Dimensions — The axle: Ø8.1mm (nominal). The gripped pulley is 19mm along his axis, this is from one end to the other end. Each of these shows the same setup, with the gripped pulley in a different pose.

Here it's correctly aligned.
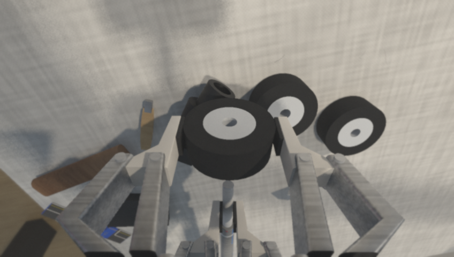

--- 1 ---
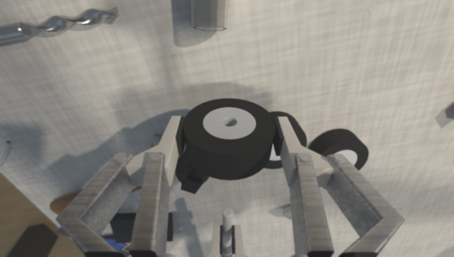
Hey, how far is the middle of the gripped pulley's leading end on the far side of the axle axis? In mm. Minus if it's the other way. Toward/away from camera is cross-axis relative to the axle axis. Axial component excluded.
0.0
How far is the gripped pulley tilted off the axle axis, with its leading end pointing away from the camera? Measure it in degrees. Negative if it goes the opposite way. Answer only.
0
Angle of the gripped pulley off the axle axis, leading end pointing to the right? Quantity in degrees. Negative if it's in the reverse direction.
0
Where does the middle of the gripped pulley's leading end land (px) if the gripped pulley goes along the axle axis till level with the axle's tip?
[227, 211]
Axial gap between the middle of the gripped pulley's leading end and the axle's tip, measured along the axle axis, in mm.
69.4 mm
